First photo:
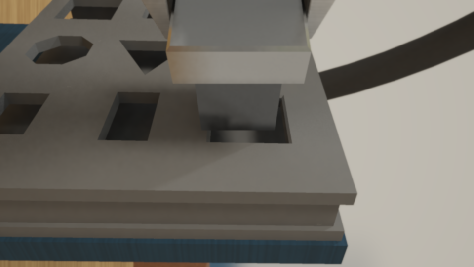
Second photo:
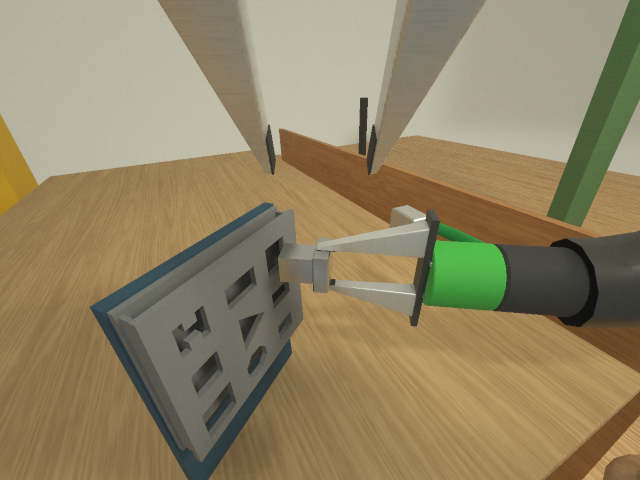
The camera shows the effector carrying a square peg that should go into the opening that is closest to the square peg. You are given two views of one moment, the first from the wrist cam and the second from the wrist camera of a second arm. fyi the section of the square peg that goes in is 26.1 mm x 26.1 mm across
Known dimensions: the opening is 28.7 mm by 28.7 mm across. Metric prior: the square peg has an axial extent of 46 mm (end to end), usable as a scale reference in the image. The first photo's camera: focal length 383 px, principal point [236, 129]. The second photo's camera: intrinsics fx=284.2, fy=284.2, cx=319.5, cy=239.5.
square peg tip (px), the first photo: [238, 100]
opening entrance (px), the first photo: [248, 116]
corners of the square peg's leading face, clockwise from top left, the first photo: [204, 74], [271, 74], [274, 130], [201, 130]
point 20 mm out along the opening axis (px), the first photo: [250, 71]
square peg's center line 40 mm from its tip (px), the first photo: [238, 16]
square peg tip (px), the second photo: [282, 261]
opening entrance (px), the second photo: [276, 256]
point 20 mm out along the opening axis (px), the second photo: [294, 260]
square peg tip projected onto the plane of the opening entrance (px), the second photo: [276, 260]
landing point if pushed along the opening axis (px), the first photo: [237, 115]

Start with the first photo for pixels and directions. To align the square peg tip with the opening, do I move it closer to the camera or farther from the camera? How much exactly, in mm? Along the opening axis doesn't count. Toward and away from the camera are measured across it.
closer, 0.4 mm

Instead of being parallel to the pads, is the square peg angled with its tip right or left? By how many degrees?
0°

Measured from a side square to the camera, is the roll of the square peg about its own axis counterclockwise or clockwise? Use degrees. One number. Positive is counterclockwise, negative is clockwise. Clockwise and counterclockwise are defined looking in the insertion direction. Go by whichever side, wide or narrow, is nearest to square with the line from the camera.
0

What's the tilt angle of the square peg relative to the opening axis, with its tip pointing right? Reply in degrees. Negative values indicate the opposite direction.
1

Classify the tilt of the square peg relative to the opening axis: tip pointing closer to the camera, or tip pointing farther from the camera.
farther

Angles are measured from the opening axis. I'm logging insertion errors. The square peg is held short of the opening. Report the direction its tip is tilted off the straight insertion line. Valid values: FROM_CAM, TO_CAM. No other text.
FROM_CAM

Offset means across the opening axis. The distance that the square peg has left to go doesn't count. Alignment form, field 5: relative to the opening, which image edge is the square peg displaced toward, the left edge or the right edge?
Left edge

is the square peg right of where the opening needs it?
no

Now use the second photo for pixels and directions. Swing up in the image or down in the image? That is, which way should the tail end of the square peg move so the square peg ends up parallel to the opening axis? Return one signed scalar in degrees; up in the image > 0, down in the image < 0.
-10

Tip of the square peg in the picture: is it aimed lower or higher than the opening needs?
lower

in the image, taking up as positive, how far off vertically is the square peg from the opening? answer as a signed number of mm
-3.6 mm

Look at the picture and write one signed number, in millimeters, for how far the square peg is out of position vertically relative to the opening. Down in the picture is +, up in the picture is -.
+3.6 mm
